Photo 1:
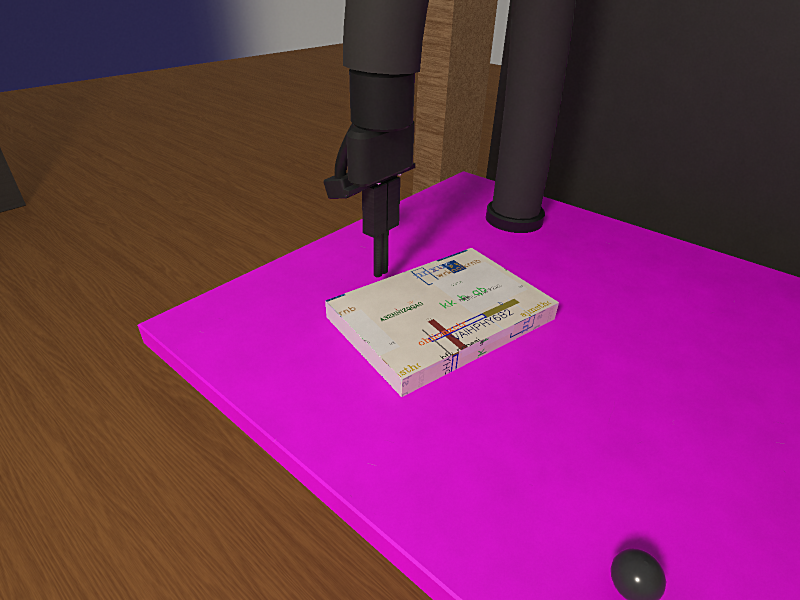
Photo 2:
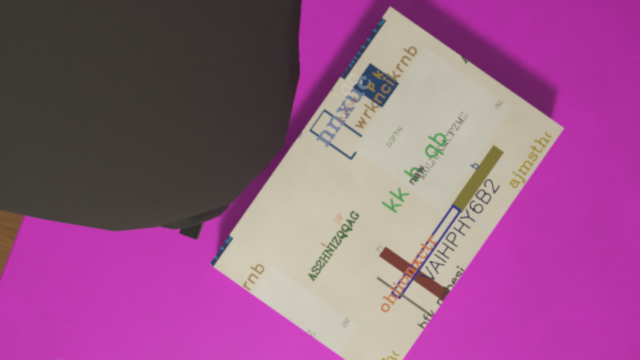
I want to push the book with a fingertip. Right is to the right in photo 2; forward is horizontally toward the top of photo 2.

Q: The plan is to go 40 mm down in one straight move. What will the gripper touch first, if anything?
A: The table
